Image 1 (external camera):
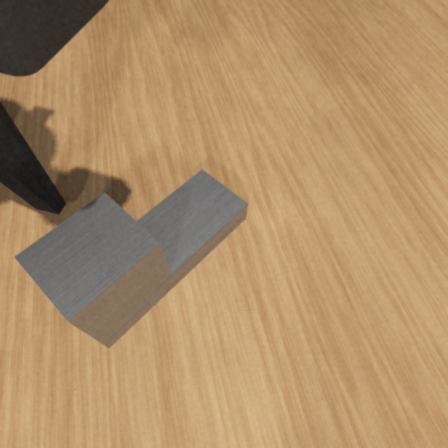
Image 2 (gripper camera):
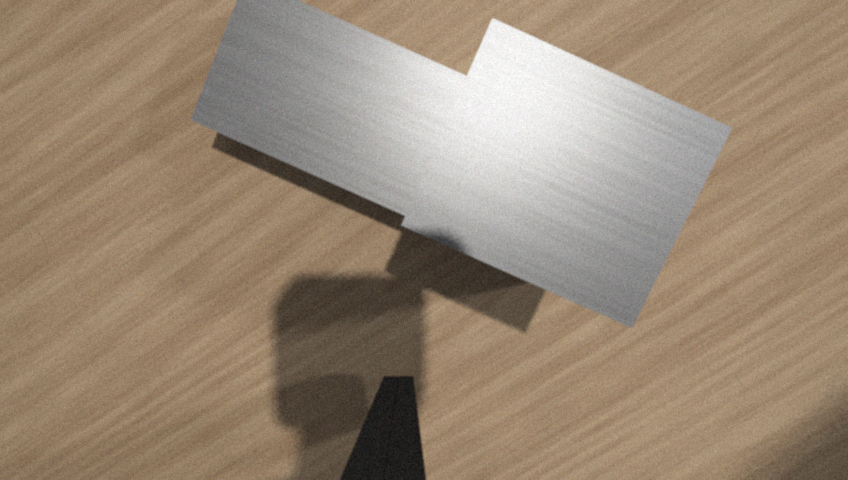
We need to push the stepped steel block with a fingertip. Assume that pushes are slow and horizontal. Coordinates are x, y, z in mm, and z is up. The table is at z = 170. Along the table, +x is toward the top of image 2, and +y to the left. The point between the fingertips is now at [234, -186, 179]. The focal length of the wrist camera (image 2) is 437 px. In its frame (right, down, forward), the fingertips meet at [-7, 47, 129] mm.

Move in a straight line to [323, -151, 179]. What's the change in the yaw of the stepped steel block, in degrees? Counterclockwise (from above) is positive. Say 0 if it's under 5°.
-19

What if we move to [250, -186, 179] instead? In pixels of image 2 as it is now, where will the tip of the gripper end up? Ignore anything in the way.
[399, 348]

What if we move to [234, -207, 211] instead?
[483, 464]

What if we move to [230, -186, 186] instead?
[397, 424]
